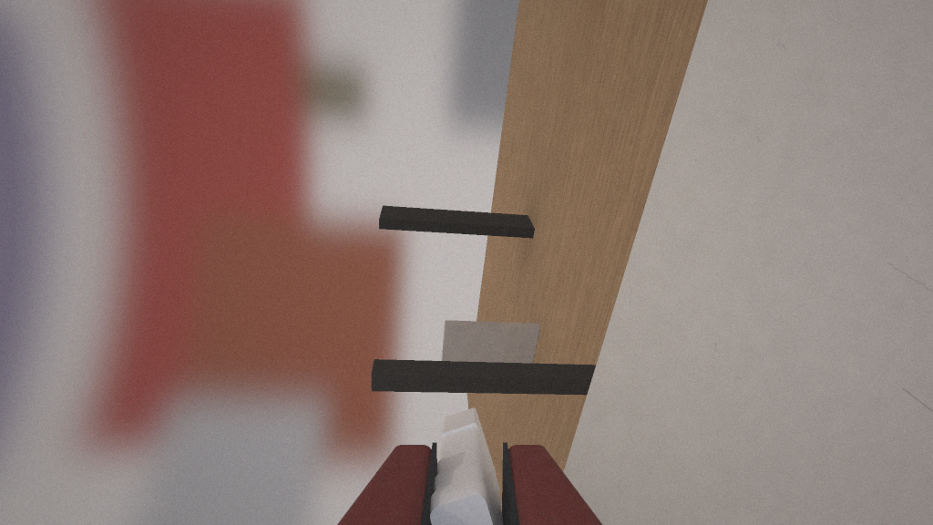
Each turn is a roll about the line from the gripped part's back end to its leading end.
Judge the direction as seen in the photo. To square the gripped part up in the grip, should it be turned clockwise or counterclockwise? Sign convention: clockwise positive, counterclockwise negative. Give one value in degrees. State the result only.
18
